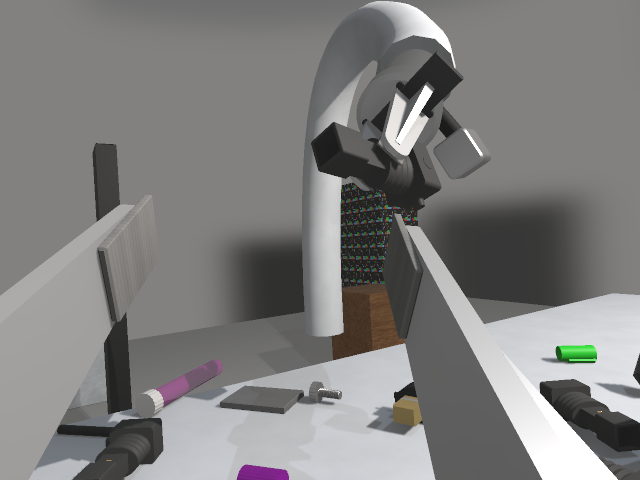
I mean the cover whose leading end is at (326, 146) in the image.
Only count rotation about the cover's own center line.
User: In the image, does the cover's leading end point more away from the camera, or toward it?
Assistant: Toward
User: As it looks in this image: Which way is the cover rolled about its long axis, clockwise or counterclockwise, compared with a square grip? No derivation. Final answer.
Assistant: Clockwise
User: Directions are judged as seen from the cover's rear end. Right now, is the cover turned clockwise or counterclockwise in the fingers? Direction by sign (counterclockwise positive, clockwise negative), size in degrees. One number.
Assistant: 7
